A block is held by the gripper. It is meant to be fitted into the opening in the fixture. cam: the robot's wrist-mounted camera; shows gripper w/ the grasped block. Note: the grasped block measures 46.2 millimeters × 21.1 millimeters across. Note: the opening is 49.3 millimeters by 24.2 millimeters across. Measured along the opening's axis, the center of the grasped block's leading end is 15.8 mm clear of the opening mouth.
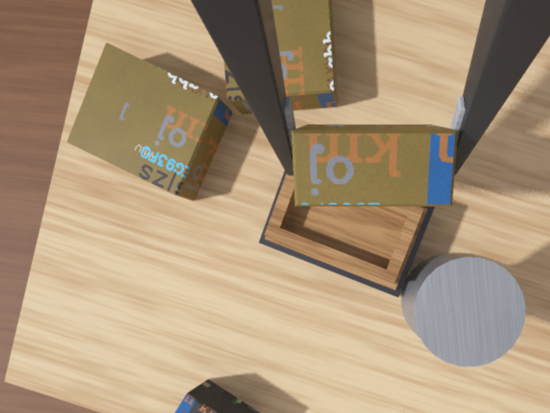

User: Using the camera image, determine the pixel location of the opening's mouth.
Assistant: [343, 222]

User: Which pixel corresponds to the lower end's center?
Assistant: [369, 153]

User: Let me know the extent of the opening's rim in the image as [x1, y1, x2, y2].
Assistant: [279, 174, 407, 269]

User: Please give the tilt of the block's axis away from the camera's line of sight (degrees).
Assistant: 5°

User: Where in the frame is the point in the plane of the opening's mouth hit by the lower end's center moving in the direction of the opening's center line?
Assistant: [370, 161]

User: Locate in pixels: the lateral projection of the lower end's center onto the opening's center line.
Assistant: [340, 218]

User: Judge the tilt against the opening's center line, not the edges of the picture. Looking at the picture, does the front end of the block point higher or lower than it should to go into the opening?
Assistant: higher

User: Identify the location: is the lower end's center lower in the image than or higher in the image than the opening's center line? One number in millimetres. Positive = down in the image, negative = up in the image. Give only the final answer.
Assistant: -25

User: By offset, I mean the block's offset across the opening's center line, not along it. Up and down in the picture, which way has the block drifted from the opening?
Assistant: Up

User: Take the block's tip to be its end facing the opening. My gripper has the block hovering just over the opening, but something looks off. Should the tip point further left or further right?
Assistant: Further right.

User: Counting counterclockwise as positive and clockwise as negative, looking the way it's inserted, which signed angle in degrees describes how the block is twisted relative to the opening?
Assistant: 21°

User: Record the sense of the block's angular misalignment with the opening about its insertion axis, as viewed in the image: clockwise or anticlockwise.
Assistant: anticlockwise

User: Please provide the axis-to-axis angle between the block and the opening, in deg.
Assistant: 17°
